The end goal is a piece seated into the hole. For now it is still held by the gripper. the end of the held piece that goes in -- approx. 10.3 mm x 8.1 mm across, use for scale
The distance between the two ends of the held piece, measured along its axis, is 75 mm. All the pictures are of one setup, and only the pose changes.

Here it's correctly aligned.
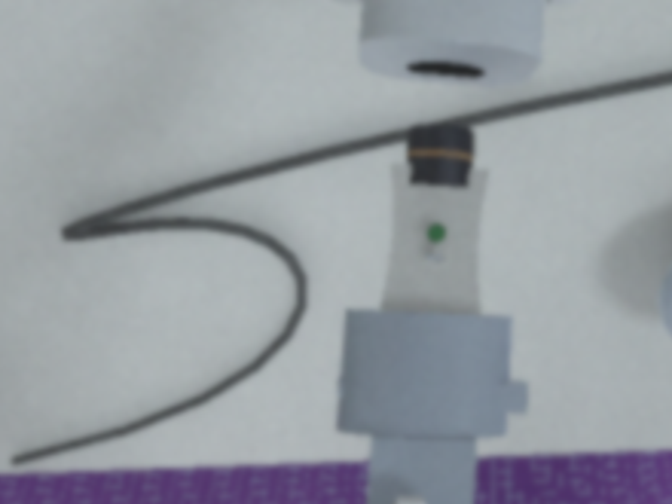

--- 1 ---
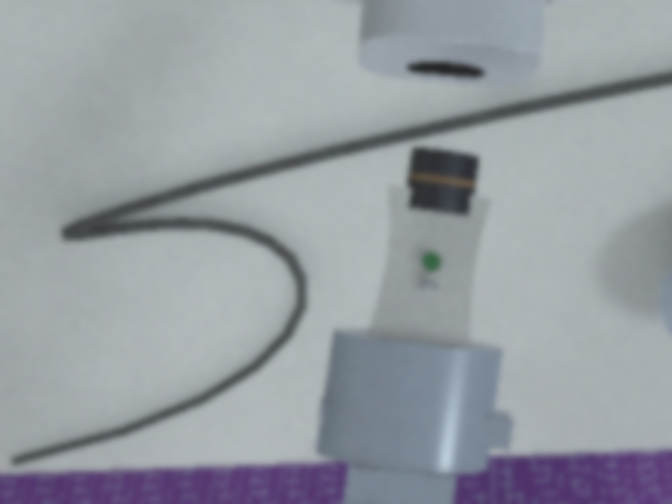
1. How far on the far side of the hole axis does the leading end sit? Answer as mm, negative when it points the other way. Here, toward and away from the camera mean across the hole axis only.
-4
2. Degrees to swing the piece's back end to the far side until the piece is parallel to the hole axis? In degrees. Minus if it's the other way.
-5
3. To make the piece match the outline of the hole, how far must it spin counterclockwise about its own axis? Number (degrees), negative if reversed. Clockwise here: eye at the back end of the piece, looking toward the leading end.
0
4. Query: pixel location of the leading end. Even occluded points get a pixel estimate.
(446, 151)
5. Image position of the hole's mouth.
(445, 70)
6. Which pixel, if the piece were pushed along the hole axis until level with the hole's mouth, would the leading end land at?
(451, 64)
